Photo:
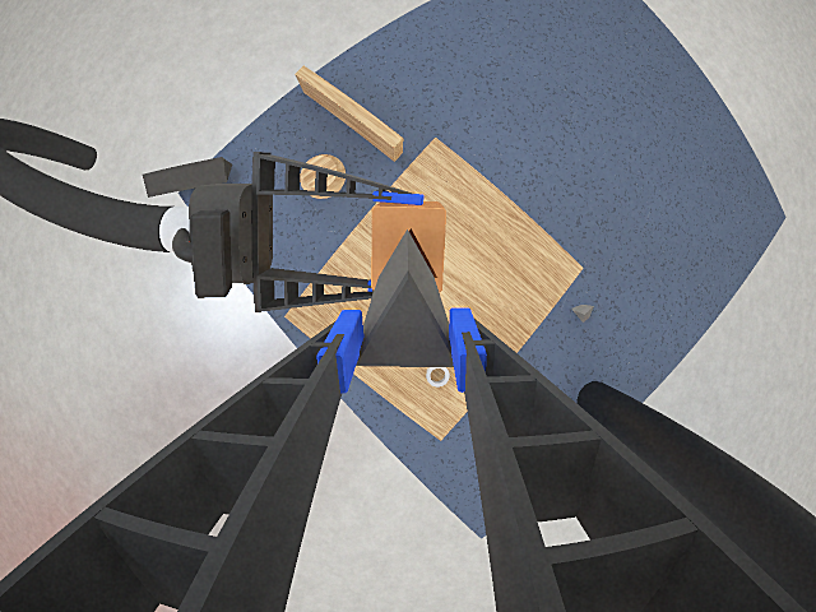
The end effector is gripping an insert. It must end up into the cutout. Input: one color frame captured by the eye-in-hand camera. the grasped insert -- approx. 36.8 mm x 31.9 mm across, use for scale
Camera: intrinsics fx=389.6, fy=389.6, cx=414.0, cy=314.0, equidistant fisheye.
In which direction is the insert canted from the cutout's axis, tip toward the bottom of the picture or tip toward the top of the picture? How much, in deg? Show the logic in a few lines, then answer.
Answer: Tip at (406, 261)
50 mm back along its center line: (406, 277)
If it were straight, that would be at (403, 281)
The difference has a component of 4.3 px toward the top of the picture
At about 1.82 px/mm, that's 4.3 / 1.82 = 2.4 mm
Its back end leans asin(2.4 / 50) = 3° that way, so its tip points toward the bottom of the picture
Answer: down, 3°
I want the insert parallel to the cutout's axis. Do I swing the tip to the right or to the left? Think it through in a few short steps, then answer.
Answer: Tip at (406, 261)
50 mm back along its center line: (406, 277)
If it were straight, that would be at (403, 281)
The difference has a component of 3.2 px to the right
At about 1.89 px/mm, that's 3.2 / 1.89 = 1.7 mm
Its back end leans asin(1.7 / 50) = 2° that way, so its tip points to the left
Answer: right
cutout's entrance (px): (409, 261)
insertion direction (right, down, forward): [0.01, -0.35, 0.94]
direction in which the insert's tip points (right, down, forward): [-0.02, -0.31, 0.95]
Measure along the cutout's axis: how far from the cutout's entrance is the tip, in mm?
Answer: Hard to tell from nearly end-on: about 0 to 18 mm. A look from the side would help.
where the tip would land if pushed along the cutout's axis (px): (407, 258)
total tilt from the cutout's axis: 3°
